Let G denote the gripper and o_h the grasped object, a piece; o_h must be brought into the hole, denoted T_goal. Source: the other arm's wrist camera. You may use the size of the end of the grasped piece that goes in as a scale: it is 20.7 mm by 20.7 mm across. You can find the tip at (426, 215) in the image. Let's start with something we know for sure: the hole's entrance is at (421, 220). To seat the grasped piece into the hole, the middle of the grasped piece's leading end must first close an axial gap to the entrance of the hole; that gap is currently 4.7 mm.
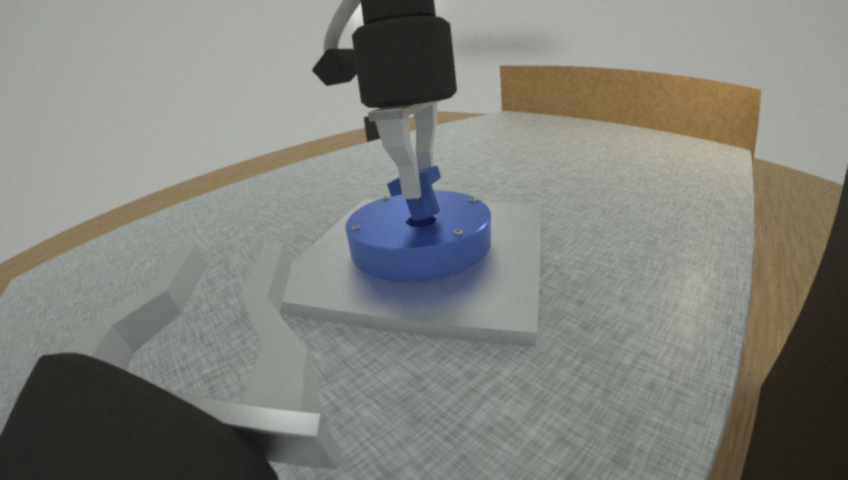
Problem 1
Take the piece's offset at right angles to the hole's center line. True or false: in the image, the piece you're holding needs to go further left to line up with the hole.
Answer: True
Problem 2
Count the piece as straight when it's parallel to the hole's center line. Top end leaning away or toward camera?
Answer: away
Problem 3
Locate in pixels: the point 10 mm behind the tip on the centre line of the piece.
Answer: (422, 203)
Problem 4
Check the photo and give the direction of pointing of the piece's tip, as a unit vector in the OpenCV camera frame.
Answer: [0.30, 0.92, 0.26]
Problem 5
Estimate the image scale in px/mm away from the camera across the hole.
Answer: 0.5
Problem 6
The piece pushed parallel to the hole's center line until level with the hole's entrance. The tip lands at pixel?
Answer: (426, 220)
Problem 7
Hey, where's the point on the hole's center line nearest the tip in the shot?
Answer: (420, 215)
